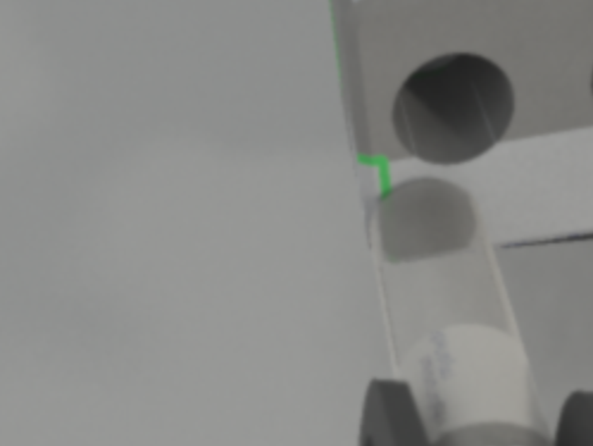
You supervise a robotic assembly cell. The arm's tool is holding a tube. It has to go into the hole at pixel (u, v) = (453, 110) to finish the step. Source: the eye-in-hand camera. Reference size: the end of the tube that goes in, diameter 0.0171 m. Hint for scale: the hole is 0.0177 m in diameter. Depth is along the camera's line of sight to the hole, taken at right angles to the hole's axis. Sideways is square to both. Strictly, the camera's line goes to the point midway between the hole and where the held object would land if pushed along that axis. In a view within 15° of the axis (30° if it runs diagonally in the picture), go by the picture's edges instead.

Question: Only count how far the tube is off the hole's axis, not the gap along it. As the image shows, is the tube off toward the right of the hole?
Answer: No
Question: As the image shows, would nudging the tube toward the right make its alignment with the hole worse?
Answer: No
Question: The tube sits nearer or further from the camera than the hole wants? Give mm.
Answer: Further, 16.8 mm.
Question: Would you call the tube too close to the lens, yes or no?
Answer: No
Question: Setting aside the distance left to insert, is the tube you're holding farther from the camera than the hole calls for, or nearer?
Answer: Farther
